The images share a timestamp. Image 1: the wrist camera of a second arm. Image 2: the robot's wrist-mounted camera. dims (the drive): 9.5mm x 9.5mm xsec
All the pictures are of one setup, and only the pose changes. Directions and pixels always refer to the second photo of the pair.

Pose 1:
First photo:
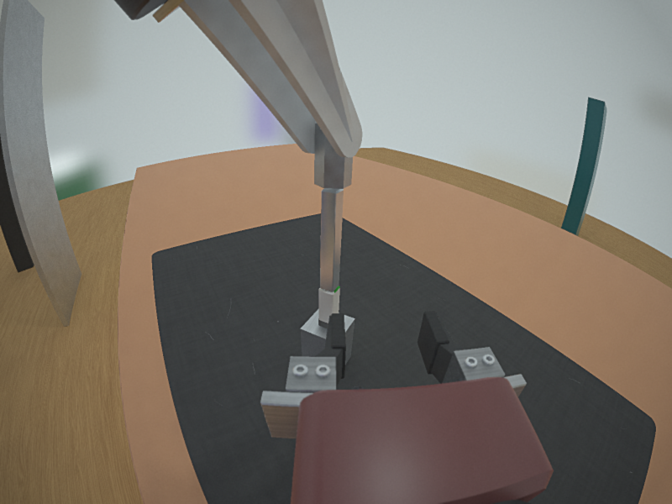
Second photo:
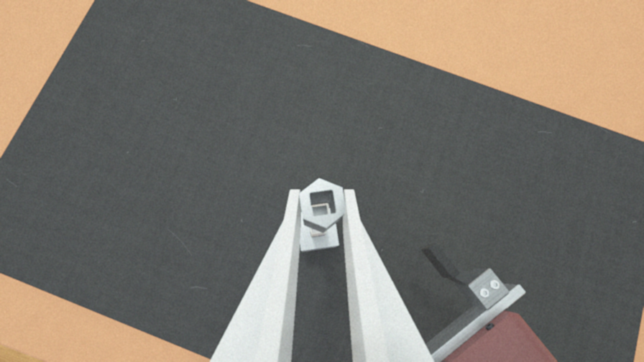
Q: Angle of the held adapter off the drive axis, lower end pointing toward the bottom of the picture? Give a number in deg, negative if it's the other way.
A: 0
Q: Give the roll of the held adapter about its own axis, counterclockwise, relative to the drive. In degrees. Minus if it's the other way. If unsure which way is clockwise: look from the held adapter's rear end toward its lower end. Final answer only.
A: 0

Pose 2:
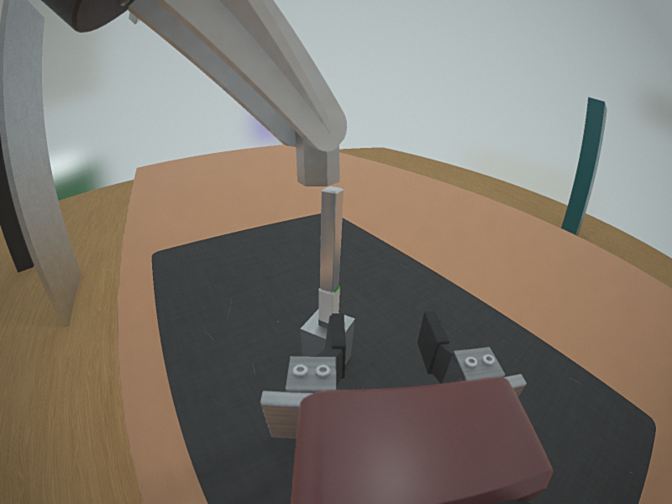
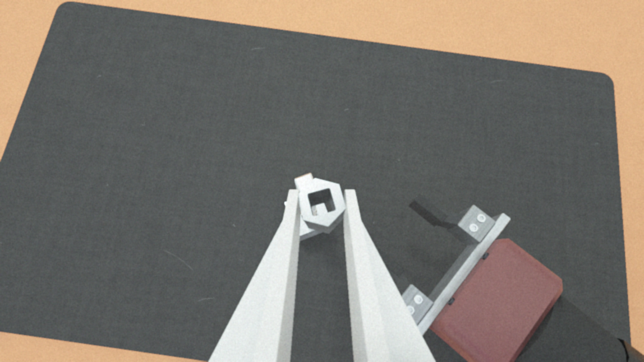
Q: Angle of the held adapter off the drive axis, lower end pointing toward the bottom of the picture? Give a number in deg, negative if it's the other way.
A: -1
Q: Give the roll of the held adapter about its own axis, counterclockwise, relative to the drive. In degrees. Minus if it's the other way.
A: -6

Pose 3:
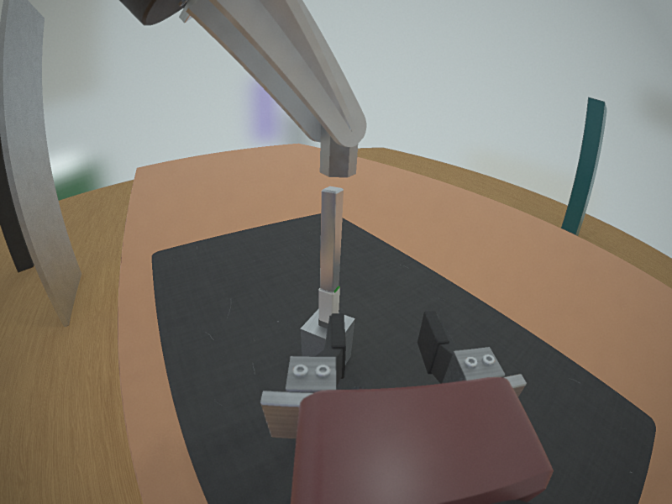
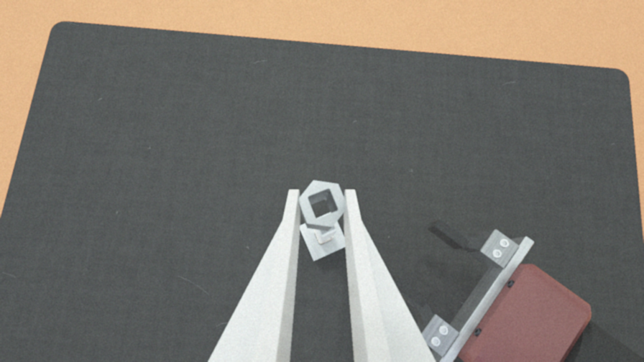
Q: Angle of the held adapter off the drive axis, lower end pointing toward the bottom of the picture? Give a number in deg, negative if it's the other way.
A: -1
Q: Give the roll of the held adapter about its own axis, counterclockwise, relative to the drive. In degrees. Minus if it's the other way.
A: -2

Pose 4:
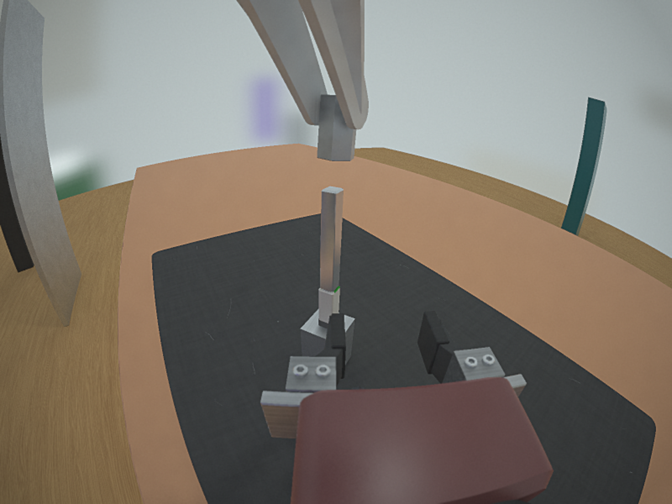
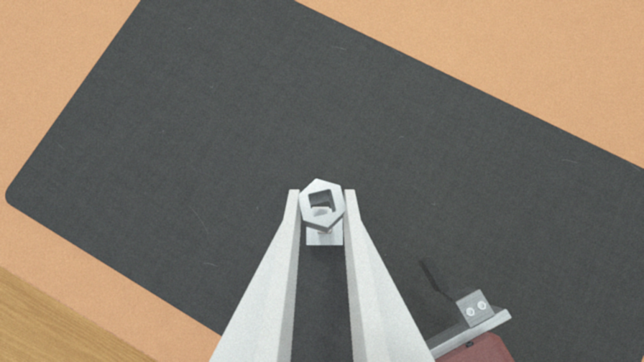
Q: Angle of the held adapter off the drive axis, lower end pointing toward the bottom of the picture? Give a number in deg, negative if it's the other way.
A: 1
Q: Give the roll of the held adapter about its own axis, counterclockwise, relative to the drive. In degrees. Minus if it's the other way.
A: 14

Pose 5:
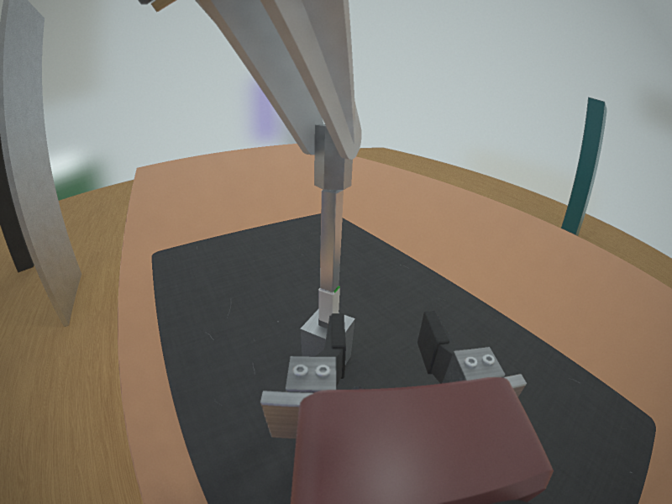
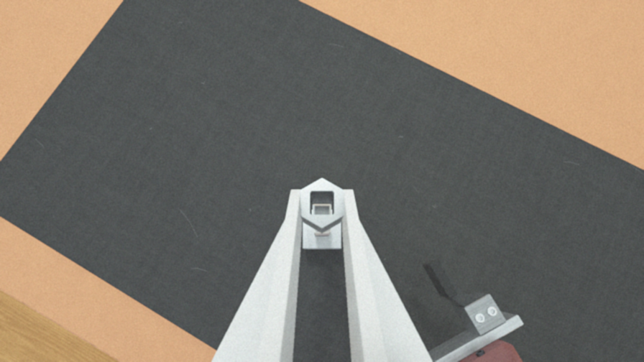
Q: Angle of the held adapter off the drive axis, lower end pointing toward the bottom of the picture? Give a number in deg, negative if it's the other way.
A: 0
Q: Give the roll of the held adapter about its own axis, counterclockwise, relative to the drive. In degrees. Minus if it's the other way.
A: 0

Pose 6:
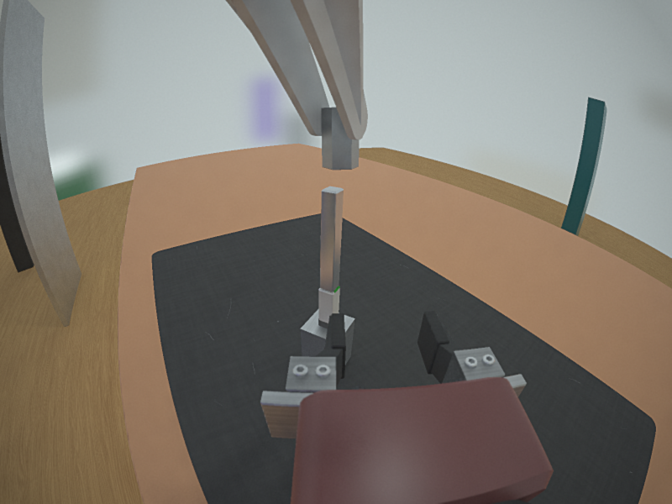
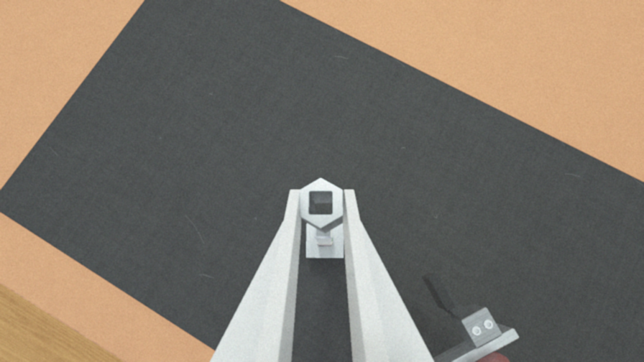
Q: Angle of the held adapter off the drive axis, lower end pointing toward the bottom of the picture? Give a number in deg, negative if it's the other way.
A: 0
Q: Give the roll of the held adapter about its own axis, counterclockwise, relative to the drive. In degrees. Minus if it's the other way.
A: 1
